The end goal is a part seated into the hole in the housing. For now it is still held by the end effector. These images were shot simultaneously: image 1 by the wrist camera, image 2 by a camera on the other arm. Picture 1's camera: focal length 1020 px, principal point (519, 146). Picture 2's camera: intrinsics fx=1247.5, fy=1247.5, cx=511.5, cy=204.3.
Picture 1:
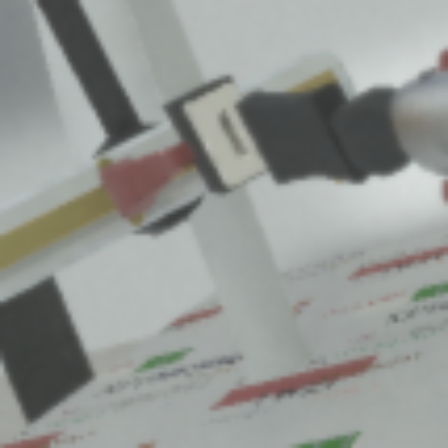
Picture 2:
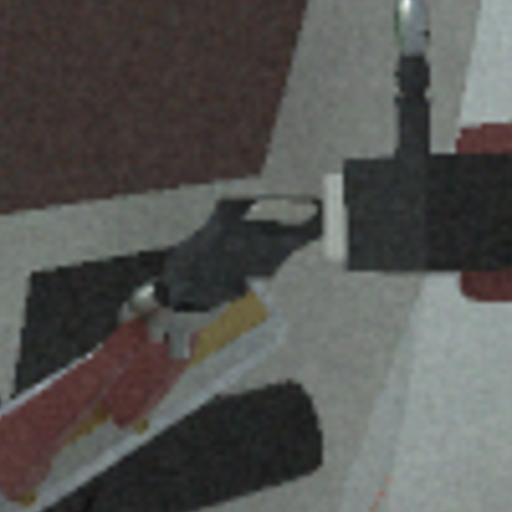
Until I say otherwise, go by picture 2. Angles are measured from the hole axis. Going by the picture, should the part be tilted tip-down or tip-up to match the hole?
tip-down

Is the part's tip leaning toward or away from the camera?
It's leaning toward the camera.

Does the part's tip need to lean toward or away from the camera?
It needs to lean away from the camera.

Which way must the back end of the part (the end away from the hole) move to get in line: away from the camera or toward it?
Toward it

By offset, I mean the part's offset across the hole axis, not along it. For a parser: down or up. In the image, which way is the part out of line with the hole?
up
